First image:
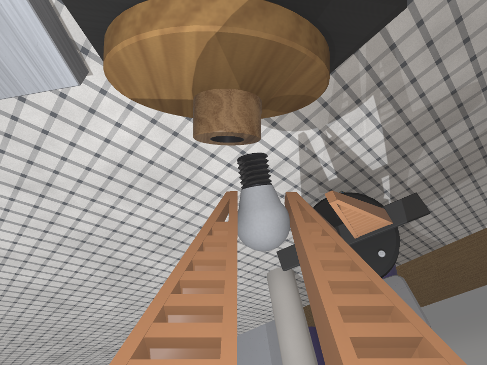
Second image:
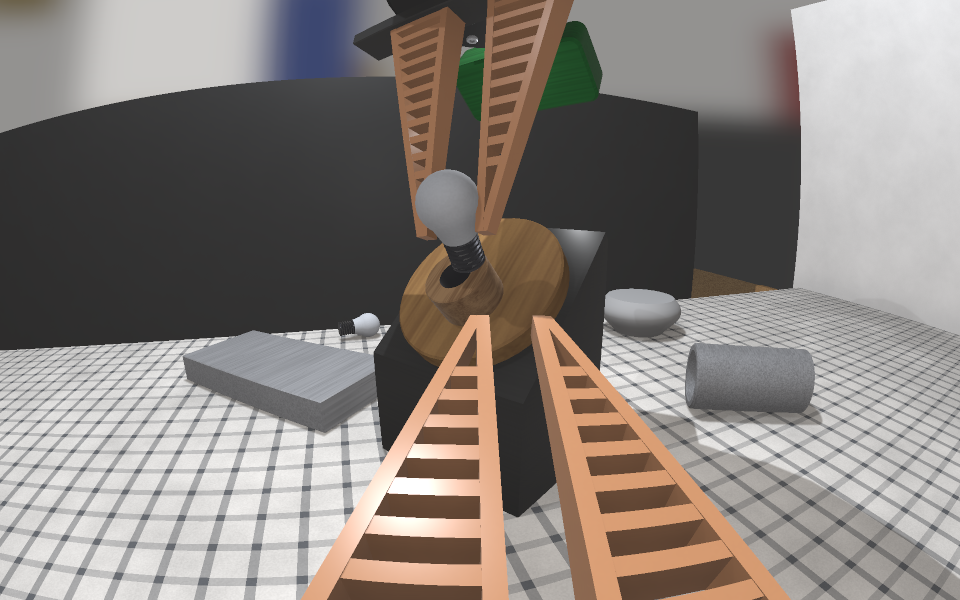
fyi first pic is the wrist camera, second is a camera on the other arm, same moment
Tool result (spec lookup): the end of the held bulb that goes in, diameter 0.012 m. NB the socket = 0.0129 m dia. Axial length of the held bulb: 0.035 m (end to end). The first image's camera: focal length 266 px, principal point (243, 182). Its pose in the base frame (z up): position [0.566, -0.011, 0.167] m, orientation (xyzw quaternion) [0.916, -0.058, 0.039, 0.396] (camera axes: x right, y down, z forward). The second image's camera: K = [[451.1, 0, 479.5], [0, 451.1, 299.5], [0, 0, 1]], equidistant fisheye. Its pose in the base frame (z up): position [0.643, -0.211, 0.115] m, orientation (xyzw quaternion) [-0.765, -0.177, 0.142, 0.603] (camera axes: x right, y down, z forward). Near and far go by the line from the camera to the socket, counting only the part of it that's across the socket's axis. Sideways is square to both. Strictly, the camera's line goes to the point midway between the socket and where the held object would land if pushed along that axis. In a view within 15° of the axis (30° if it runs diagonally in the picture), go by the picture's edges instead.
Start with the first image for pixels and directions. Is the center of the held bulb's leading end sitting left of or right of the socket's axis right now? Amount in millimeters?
9.3 mm right
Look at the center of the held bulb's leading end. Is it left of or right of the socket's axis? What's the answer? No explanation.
right
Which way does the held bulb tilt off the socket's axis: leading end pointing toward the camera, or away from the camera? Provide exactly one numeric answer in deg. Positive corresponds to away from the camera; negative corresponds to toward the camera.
+7.0
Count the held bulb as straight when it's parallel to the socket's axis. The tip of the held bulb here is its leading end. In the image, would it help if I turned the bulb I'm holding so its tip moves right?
Yes
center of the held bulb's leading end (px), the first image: (251, 157)
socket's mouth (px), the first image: (227, 139)
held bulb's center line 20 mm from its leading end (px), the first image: (260, 209)
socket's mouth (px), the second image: (455, 274)
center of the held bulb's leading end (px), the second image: (468, 262)
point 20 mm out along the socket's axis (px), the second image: (427, 235)
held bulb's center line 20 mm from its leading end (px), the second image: (452, 214)
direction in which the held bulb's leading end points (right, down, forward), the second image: [0.24, 0.69, 0.69]
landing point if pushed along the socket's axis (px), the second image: (476, 274)
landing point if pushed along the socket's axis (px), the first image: (252, 140)
